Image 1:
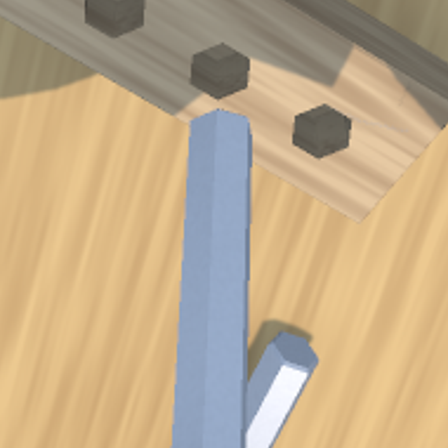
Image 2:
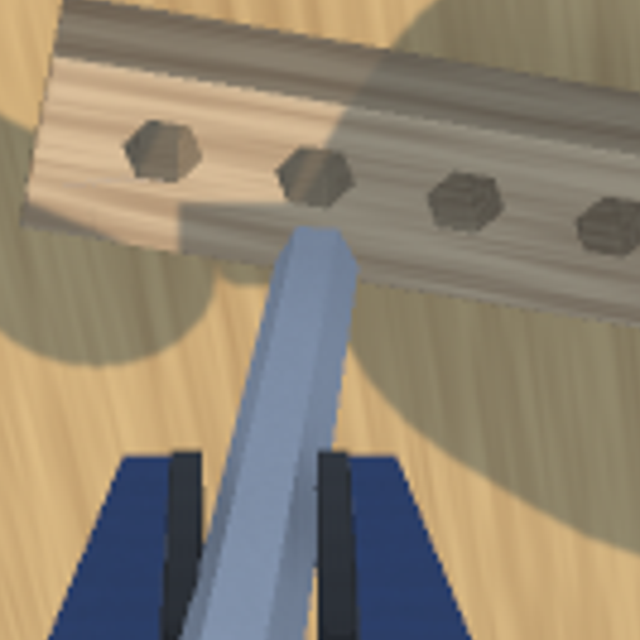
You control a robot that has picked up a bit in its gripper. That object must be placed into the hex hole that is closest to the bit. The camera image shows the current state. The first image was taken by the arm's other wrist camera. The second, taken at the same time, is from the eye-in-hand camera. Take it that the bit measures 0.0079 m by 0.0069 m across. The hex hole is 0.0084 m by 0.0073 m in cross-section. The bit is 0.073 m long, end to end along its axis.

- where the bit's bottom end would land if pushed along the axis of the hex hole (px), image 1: (220,71)
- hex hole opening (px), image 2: (315,177)
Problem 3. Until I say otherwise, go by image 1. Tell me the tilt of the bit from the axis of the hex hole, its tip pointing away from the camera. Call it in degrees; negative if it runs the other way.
-21.1
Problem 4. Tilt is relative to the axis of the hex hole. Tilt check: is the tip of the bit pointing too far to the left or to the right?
right
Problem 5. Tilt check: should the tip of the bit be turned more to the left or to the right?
left
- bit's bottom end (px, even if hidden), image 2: (317,261)
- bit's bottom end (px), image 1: (221,125)
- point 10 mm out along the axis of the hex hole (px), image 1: (220,116)
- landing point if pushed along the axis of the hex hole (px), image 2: (314,178)
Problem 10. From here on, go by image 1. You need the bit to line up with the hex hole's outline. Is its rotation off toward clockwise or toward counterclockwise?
It's off toward counterclockwise.
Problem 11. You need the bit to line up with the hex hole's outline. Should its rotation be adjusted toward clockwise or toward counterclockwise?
It should be adjusted toward clockwise.
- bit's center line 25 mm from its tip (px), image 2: (294,376)
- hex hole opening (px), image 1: (220,71)
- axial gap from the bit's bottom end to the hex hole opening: 12.0 mm
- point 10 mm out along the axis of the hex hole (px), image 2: (317,246)
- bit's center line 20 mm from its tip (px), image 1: (215,280)
